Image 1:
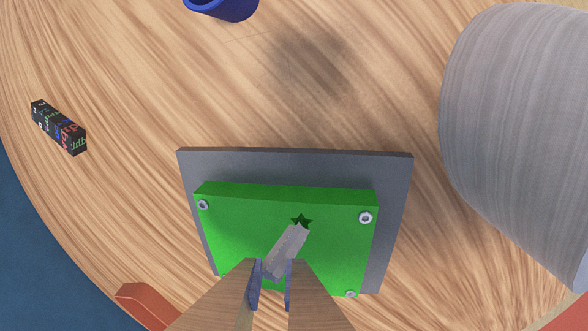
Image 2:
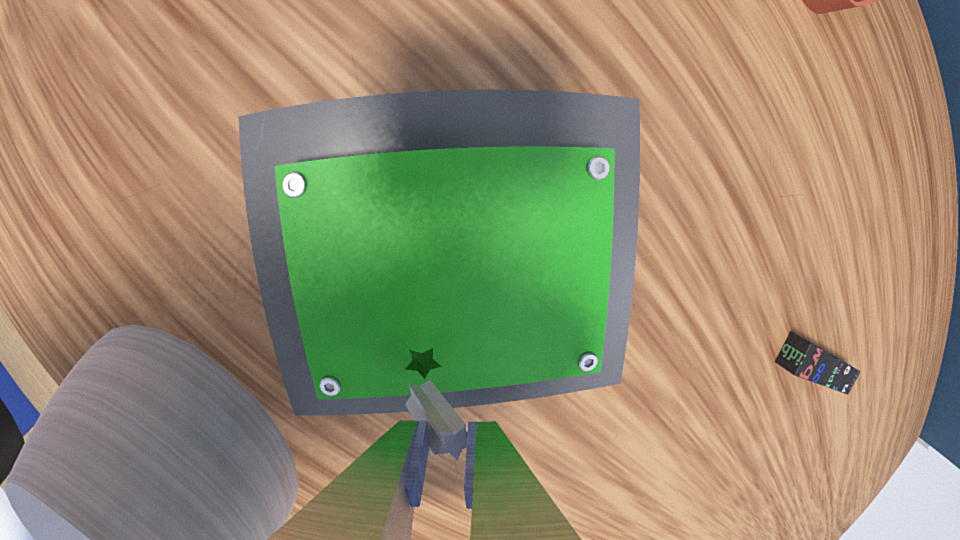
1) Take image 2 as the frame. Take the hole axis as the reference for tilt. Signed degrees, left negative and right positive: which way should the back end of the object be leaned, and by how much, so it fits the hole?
-16°
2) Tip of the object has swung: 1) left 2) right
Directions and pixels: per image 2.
1
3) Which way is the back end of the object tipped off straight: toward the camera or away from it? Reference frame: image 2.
The back end is tipped toward the camera.
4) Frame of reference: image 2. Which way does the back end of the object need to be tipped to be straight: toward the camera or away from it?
The back end needs to be tipped away from the camera.
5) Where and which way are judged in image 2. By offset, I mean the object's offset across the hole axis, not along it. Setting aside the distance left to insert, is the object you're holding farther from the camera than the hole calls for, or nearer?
Farther
